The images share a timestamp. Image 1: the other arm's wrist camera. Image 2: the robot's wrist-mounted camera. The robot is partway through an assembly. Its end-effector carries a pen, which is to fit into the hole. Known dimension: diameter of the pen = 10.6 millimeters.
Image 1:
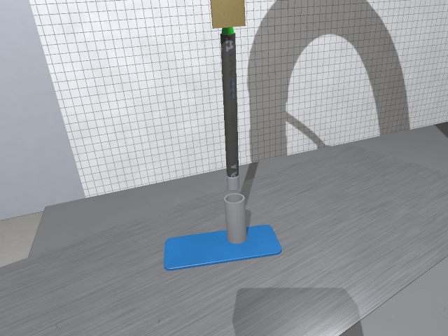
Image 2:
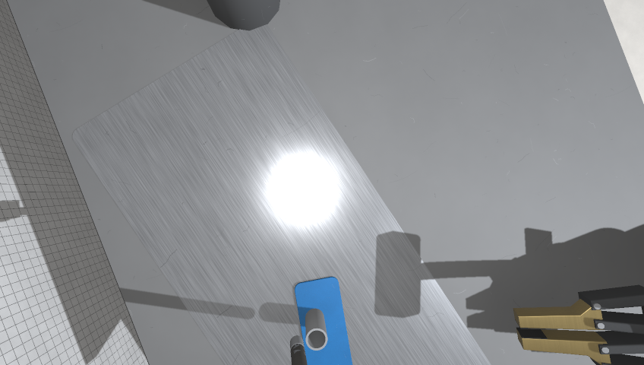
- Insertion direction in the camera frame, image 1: [0.07, 0.91, 0.41]
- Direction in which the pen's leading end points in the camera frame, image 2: [-0.14, 0.06, 0.99]
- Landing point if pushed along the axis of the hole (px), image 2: (296, 341)

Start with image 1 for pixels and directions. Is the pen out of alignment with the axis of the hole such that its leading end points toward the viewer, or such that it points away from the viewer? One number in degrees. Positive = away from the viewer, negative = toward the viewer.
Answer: 4.7

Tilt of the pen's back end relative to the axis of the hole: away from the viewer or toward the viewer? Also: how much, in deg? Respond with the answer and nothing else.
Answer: Toward, 4.7 degrees

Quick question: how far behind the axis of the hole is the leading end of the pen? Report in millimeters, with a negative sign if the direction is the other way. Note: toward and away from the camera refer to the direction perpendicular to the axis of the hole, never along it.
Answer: 16.1
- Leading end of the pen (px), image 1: (233, 188)
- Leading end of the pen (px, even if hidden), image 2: (296, 341)
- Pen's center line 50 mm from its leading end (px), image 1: (231, 136)
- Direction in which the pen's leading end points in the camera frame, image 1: [0.04, 0.88, 0.48]

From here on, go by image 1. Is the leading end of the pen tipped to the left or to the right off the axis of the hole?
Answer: Left
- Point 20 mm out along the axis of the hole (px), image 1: (232, 176)
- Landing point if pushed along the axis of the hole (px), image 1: (233, 189)
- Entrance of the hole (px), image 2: (316, 339)
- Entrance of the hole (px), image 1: (234, 198)
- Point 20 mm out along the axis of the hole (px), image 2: (317, 352)
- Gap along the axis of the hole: 0.7 mm
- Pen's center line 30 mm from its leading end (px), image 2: (299, 361)
